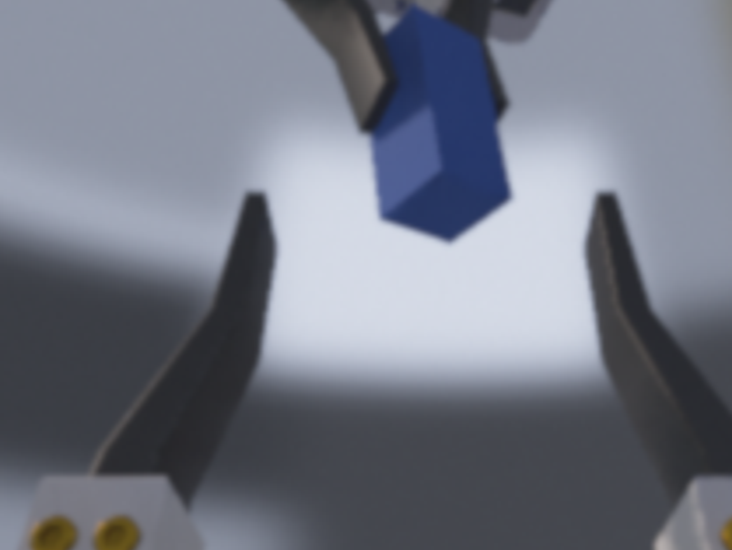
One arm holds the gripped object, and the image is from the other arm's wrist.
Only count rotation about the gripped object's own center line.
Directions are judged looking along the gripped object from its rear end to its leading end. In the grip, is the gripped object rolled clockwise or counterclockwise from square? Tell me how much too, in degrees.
14° counterclockwise

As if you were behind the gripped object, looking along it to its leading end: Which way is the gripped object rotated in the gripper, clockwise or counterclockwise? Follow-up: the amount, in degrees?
14° counterclockwise

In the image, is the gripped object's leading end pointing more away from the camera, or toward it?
Toward
